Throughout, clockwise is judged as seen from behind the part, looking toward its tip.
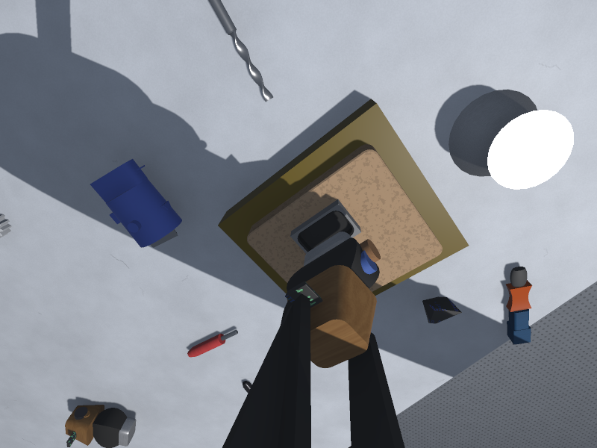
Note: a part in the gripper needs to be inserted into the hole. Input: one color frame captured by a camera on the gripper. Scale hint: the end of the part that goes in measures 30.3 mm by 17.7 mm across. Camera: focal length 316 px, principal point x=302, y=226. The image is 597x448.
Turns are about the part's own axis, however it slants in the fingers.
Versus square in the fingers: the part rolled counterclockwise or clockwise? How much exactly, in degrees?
14.8 degrees clockwise
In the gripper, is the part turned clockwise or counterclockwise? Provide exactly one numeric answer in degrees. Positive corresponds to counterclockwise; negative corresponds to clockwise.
-14.8
